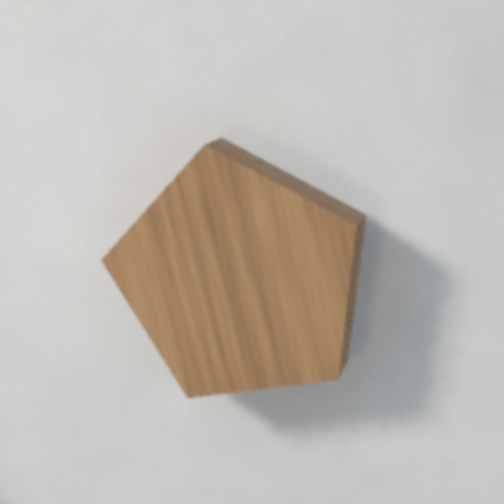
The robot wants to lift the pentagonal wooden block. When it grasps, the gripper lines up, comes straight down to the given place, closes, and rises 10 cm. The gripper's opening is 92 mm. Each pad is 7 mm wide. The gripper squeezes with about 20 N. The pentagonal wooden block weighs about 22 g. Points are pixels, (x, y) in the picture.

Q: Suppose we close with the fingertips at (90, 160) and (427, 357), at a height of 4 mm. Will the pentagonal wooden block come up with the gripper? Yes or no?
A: Yes
